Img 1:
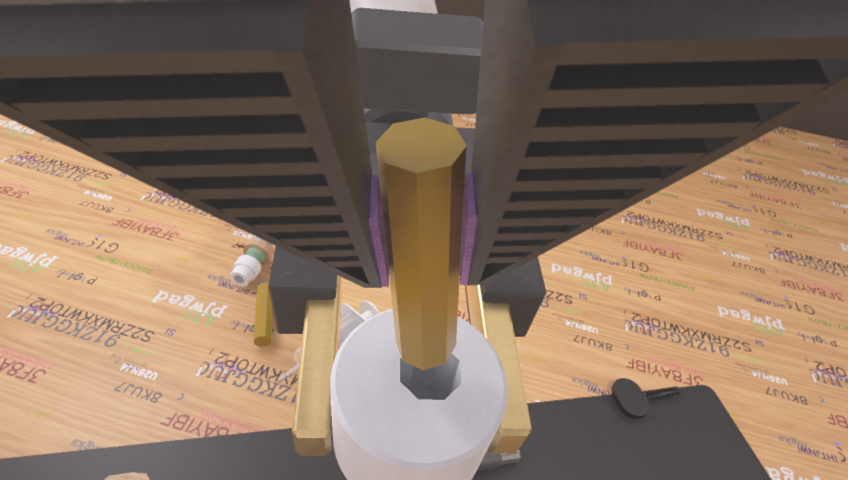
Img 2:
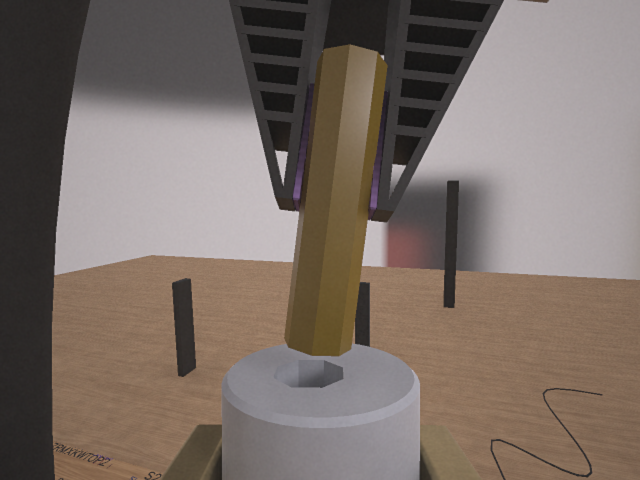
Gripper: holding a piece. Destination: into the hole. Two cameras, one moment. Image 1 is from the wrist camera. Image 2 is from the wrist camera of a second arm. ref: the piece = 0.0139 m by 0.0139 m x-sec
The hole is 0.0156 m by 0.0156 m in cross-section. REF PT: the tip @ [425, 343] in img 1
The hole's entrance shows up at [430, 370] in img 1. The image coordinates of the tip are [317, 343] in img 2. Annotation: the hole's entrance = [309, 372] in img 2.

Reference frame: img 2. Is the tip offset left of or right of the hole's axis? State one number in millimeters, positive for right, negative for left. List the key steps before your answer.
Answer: Tip at [317, 343], hole at [309, 372]
Gap along the axis ≈ 7.7 mm
Pushed straight in, it lands at [317, 378]
Its miss has a component of 7.9 px right
Scale that way ≈ 4.45 px/mm
Offset = 7.9 / 4.45 = 1.8 mm
Answer: 1.8
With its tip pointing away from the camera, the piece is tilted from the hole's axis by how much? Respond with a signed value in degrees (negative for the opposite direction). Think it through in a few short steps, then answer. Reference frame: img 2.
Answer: Tip at [317, 343]
50 mm back along its center line: [345, 114]
If it were straight, that would be at [317, 114]
The difference has a component of 2.0 px closer to the camera
At about 1.62 px/mm, that's 2.0 / 1.62 = 1.2 mm
Its tail end leans asin(1.2 / 50) = 1° that way, so its tip points farther from the camera
Answer: 1
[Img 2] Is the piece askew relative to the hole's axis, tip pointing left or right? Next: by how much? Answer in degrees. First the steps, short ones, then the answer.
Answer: Tip at [317, 343]
50 mm back along its center line: [345, 114]
If it were straight, that would be at [317, 114]
The difference has a component of 28.1 px right
At about 4.65 px/mm, that's 28.1 / 4.65 = 6.0 mm
Its tail end leans asin(6.0 / 50) = 7° that way, so its tip points left
Answer: Left, 7°
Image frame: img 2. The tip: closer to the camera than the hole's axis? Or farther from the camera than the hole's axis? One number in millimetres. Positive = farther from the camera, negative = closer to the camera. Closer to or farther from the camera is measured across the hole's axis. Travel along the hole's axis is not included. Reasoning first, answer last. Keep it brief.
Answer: Img 2: tip at [317, 343], hole at [309, 372]
Img 1: tip at [425, 343], hole at [430, 370]
Let g be the gap along the axis, d the offset away from img 2's camera, and s the offset to the right in img 2
s ≈ 1.8 mm
In img 2 it looks 5.9 mm out along the axis: 0.93 g + 0.37 d = 5.9
In img 1 it looks 6.2 mm out along the axis: 0.49 g - 0.84 d - 0.25 s = 6.2
Solving: g = 7.7 mm, d = -3.4 mm
Answer: -3.4
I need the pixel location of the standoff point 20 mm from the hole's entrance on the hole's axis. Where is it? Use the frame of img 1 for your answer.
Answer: [440, 327]
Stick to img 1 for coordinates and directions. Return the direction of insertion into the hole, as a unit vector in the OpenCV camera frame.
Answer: [-0.11, 0.67, 0.74]
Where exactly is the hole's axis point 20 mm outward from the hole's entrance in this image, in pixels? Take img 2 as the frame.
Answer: [309, 285]
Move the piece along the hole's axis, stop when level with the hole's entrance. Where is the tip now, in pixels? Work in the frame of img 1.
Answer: [422, 358]
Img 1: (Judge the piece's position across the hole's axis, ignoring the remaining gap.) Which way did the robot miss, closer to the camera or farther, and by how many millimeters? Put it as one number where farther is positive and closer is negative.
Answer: +2.8 mm
